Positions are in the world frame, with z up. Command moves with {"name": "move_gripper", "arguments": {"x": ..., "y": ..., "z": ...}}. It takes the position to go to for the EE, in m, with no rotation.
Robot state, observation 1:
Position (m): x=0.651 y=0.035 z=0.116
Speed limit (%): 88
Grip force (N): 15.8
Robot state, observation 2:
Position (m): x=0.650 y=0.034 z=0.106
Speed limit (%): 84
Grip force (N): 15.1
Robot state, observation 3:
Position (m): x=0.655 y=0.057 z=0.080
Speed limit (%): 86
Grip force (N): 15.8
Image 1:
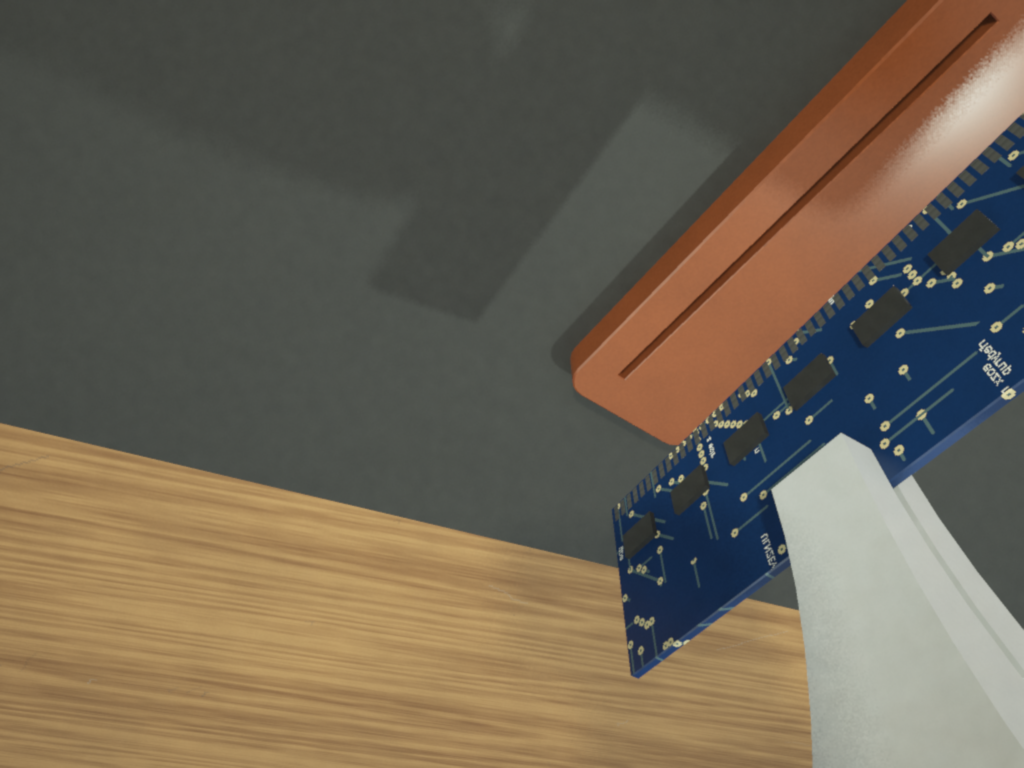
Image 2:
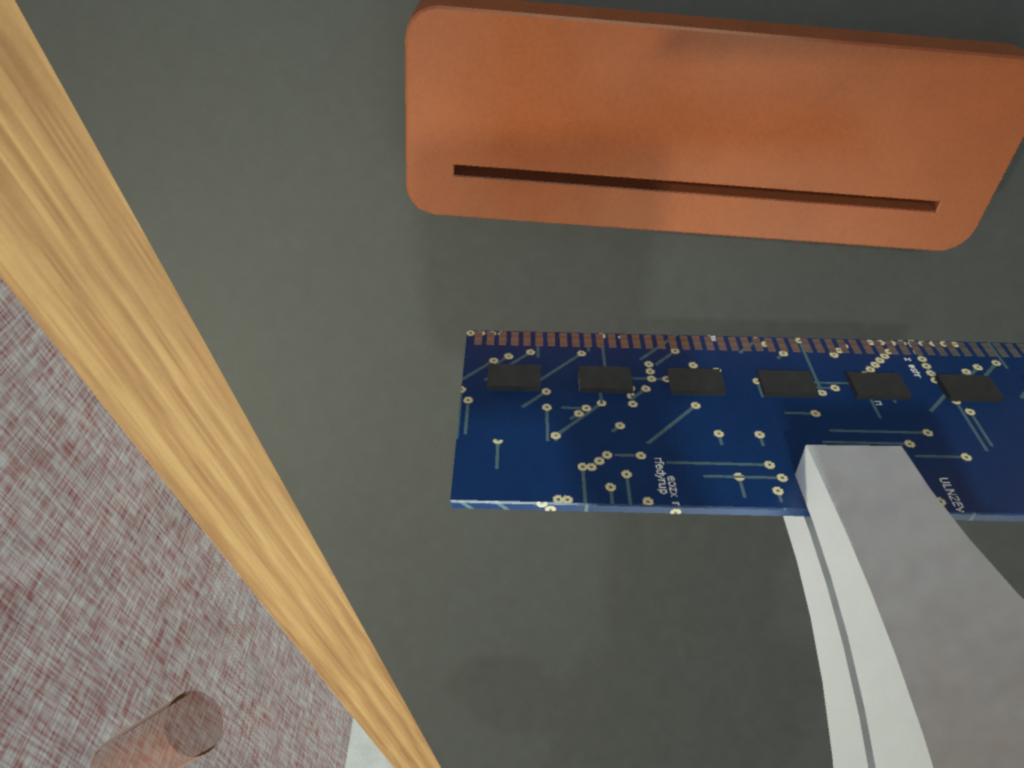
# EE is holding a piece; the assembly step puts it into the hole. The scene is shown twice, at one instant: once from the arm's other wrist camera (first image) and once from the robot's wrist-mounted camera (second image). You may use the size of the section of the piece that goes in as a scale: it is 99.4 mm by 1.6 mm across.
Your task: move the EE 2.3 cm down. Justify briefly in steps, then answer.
Now at x=0.655 y=0.057 z=0.080
Move by x=0.000 y=0.000 z=-0.023
x: 0.655 + 0.000 = 0.655
y: 0.057 + 0.000 = 0.057
z: 0.080 - 0.023 = 0.057
Answer: {"name": "move_gripper", "arguments": {"x": 0.655, "y": 0.057, "z": 0.057}}

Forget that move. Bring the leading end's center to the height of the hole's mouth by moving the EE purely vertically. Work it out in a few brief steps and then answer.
Now at x=0.655 y=0.057 z=0.080
Move by x=0.000 y=0.000 z=-0.041
x: 0.655 + 0.000 = 0.655
y: 0.057 + 0.000 = 0.057
z: 0.080 - 0.041 = 0.039
Answer: {"name": "move_gripper", "arguments": {"x": 0.655, "y": 0.057, "z": 0.039}}

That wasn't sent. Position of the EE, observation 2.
x=0.650 y=0.034 z=0.106
